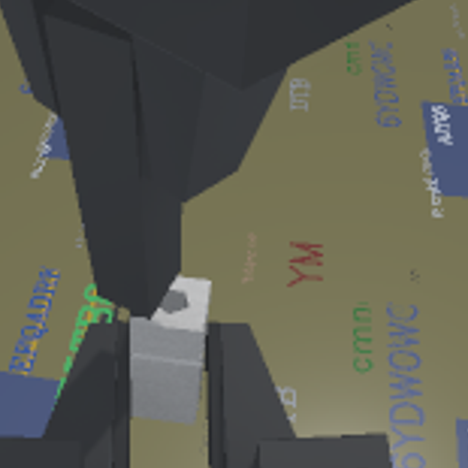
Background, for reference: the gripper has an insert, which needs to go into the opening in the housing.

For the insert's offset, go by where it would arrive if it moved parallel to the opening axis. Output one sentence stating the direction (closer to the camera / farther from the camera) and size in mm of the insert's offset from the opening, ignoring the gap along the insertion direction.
The insert is 3.3 mm closer to the camera.
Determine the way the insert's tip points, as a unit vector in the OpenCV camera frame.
[0.00, 0.70, 0.71]
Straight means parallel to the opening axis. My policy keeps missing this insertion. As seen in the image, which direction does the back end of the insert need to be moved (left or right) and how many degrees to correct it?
Right, 3 degrees
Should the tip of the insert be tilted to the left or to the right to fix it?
The tip should be tilted to the left.
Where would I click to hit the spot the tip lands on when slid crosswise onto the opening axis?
(172, 289)
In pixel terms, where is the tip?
(141, 304)
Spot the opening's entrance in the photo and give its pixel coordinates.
(171, 300)
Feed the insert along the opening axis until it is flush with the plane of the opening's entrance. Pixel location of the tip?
(141, 315)
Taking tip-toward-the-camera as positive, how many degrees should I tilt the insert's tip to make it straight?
14 degrees
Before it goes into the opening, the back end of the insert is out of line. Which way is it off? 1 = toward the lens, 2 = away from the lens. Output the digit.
1
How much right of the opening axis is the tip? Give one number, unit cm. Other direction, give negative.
-0.44
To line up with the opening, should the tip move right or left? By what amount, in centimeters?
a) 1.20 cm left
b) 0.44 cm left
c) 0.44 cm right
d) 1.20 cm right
c
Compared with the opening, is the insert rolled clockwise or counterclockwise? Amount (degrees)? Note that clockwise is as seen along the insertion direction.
Can't tell exactly from this view: probably between 43° clockwise and 14° clockwise. A closer look or another angle would help.
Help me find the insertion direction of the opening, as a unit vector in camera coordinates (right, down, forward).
[-0.05, 0.85, 0.52]
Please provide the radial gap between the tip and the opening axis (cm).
0.55 cm
